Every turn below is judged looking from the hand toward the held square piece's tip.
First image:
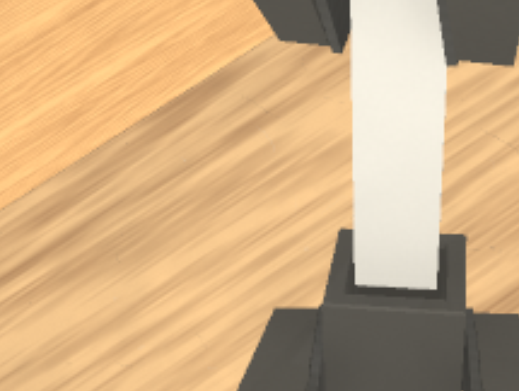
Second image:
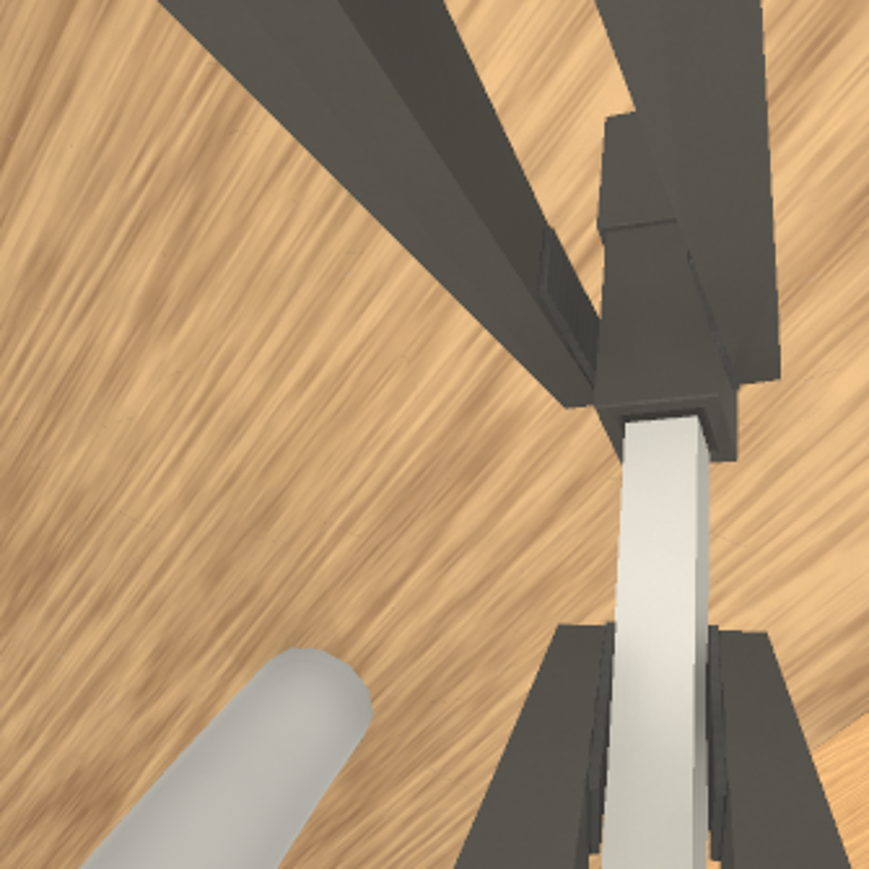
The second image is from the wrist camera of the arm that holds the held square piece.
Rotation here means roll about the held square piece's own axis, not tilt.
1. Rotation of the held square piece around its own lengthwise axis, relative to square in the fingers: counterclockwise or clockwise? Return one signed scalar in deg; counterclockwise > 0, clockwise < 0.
12
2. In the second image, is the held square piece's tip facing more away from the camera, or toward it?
Away
